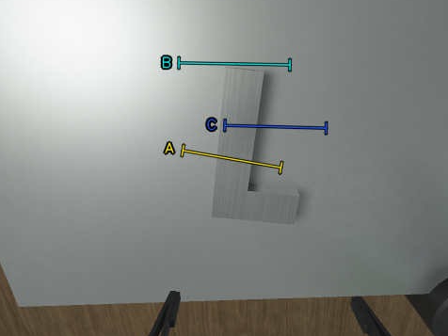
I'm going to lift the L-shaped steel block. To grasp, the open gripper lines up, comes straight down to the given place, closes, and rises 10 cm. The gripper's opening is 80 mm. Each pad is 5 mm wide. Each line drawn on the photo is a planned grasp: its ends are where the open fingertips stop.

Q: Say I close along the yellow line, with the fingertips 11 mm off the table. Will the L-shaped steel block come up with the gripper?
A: Yes.
